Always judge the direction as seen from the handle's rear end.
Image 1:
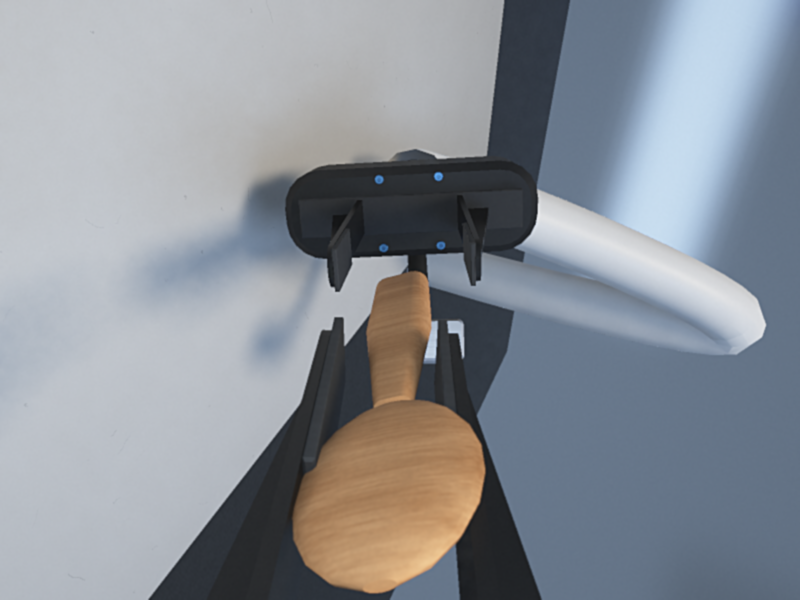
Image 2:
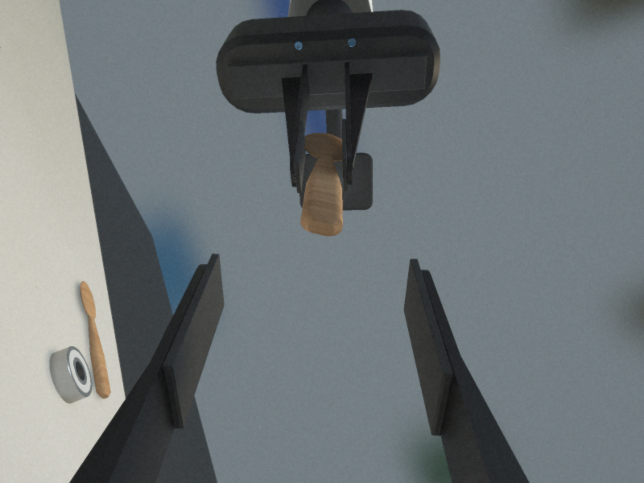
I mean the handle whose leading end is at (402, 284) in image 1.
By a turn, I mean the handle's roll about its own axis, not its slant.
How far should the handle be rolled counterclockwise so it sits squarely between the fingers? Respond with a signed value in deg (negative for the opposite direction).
-16

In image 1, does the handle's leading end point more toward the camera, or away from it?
Away
